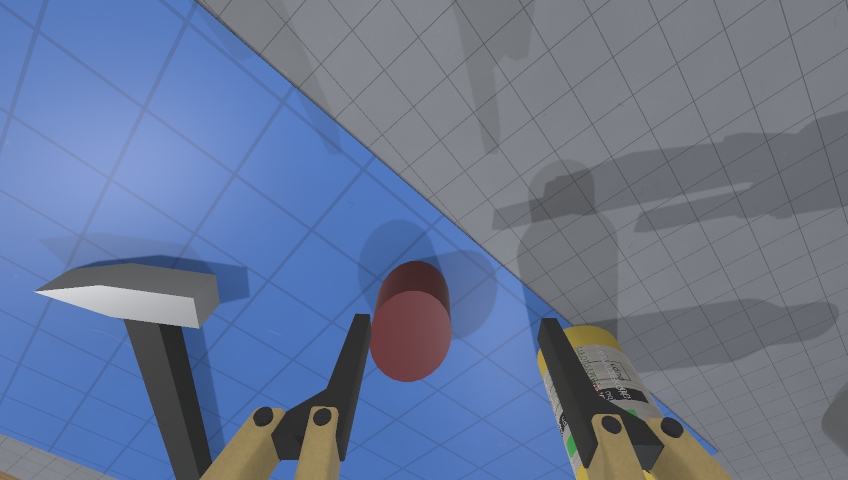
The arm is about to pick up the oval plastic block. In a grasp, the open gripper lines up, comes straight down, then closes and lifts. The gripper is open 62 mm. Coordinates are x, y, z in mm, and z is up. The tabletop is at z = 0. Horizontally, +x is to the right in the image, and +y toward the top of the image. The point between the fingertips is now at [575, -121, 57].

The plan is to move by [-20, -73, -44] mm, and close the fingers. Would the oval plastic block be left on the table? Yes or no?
Yes

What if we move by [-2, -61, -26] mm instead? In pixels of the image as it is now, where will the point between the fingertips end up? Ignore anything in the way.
[443, 382]

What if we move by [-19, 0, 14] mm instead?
[400, 355]
